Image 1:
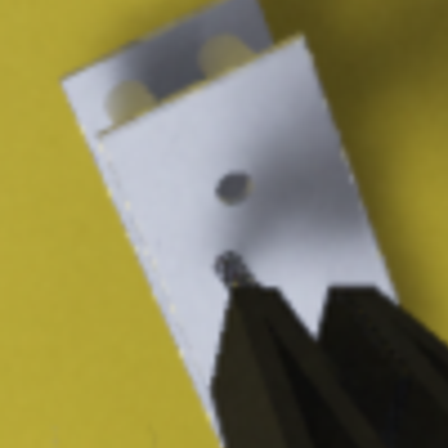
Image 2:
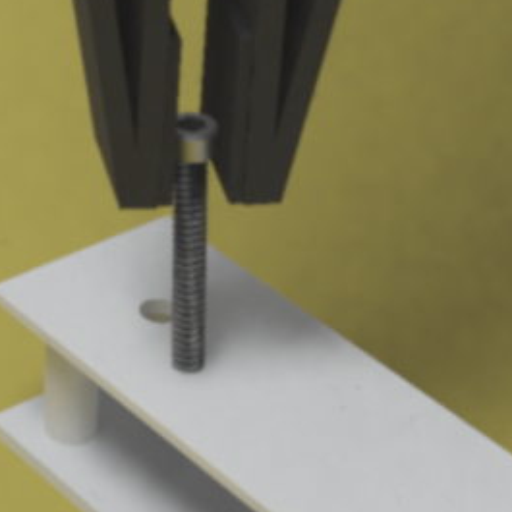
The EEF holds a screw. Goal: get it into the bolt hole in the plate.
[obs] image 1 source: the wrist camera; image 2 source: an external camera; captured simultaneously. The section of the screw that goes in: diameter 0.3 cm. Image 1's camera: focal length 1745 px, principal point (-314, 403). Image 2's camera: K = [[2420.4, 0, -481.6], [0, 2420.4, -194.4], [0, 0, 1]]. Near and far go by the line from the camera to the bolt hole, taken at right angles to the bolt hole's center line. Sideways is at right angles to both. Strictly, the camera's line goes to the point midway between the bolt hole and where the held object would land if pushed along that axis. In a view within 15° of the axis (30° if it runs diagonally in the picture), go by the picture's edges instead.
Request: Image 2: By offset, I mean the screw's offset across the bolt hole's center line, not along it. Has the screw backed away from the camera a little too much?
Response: No
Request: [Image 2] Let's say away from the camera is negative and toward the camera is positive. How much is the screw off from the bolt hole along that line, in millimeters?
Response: +8.0 mm
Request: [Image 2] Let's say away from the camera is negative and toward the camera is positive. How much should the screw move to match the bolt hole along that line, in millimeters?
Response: -8.0 mm
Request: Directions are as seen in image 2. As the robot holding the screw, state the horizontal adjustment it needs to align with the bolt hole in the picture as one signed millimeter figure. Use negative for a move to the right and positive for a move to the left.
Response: +2.7 mm
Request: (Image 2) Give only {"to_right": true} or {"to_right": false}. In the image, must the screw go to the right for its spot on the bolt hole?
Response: {"to_right": false}
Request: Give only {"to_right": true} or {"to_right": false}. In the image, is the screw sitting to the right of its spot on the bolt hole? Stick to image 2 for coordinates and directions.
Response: {"to_right": true}
